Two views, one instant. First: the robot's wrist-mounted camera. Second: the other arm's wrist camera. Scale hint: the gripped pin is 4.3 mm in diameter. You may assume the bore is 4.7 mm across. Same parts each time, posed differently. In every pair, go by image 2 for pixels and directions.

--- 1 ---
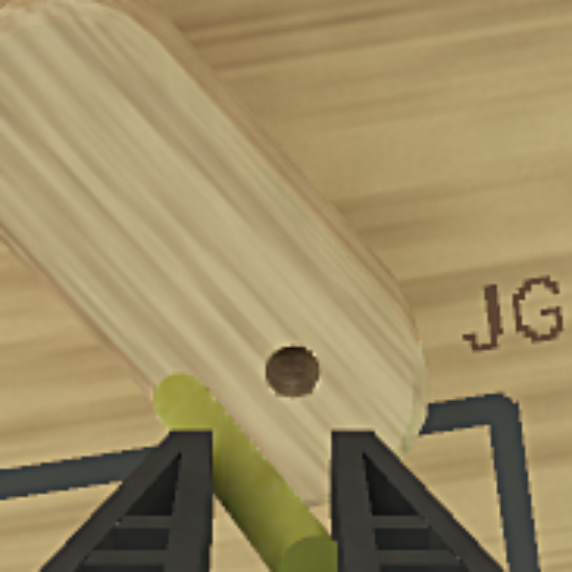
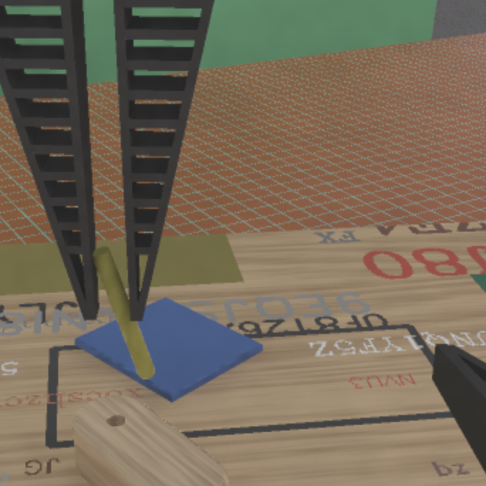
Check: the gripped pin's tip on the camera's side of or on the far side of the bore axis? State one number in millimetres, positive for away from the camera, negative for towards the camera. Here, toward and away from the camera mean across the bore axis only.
-5.0
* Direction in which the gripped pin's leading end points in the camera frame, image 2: [0.27, 0.82, 0.51]

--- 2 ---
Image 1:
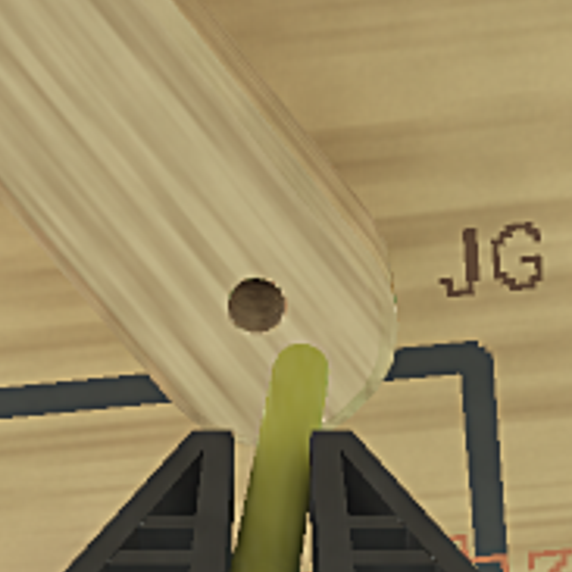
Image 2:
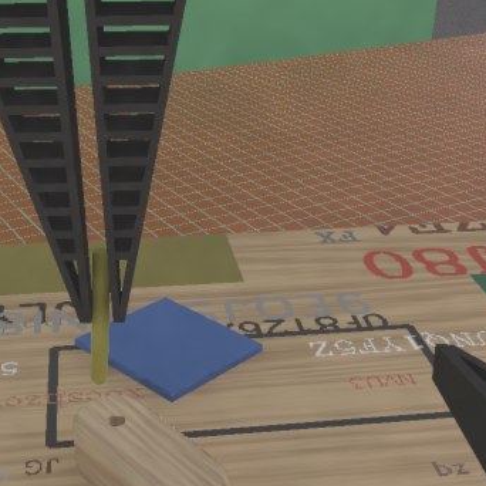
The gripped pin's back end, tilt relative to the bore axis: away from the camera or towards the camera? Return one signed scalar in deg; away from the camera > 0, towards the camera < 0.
5
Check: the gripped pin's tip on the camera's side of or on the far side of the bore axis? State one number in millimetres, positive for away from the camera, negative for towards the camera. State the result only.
1.0
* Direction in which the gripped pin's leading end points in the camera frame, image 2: [-0.07, 0.90, 0.44]

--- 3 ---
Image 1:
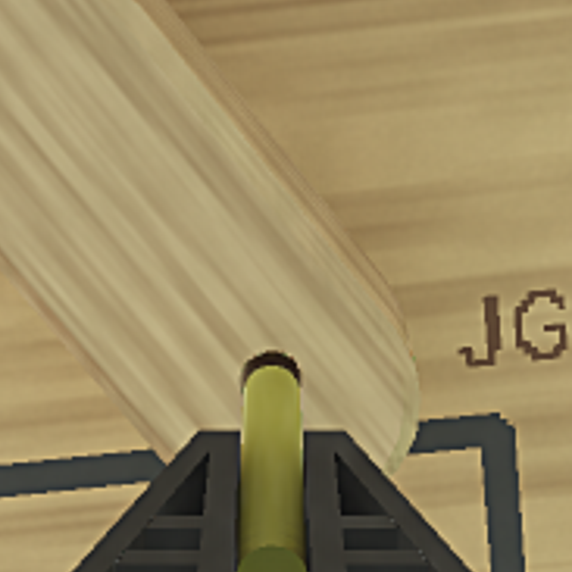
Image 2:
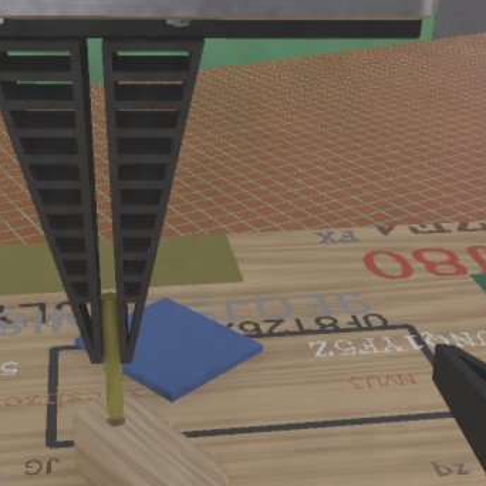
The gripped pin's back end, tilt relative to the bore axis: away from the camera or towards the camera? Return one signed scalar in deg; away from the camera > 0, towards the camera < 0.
0
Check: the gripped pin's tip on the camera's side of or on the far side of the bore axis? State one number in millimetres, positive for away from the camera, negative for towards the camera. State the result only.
0.0
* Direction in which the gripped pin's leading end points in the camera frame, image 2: [-0.01, 0.86, 0.52]

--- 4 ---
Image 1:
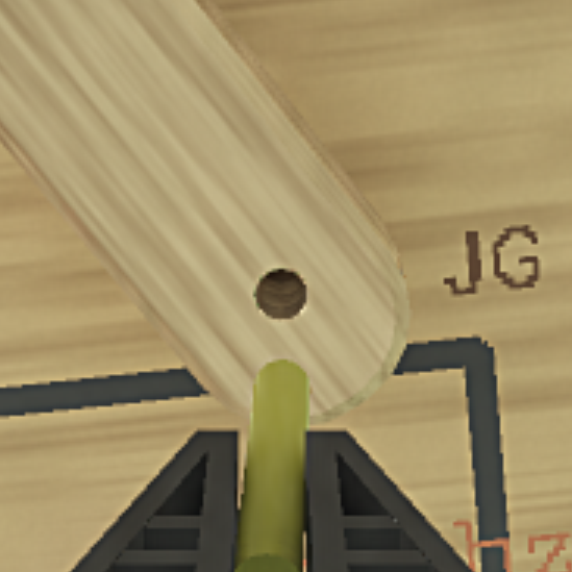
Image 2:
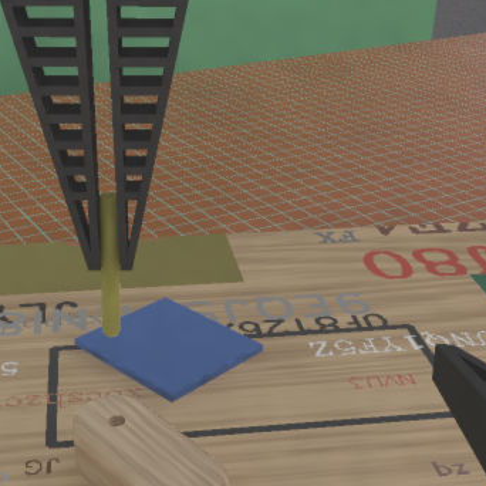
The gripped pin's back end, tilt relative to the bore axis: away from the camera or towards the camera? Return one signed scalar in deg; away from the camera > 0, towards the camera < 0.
3
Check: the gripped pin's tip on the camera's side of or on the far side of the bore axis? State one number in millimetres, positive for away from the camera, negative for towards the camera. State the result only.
0.0
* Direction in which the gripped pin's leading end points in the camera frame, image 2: [-0.04, 0.89, 0.46]

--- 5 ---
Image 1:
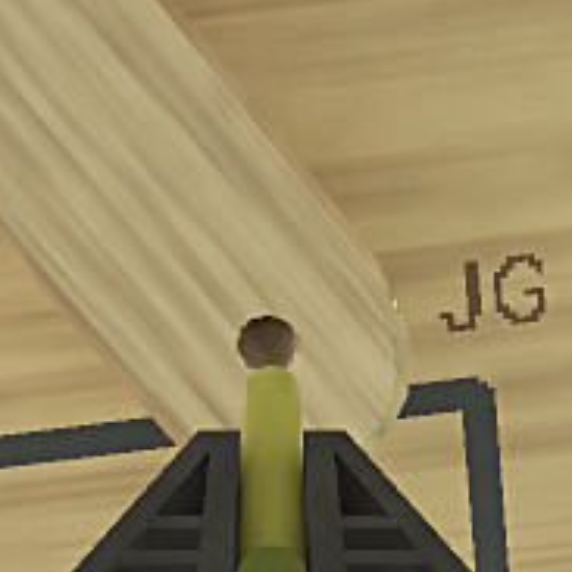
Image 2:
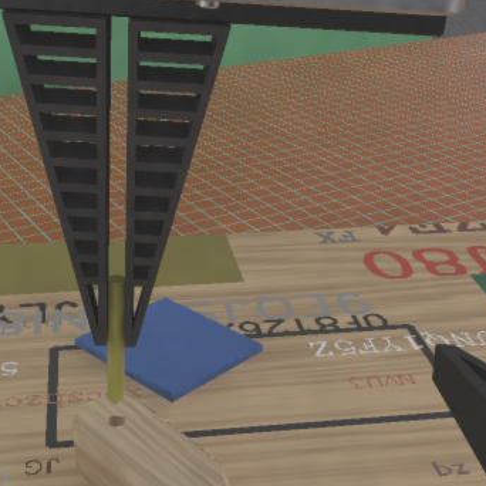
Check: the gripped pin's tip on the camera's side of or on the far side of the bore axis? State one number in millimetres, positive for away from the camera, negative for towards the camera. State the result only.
1.8
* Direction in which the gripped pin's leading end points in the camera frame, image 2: [-0.06, 0.86, 0.51]
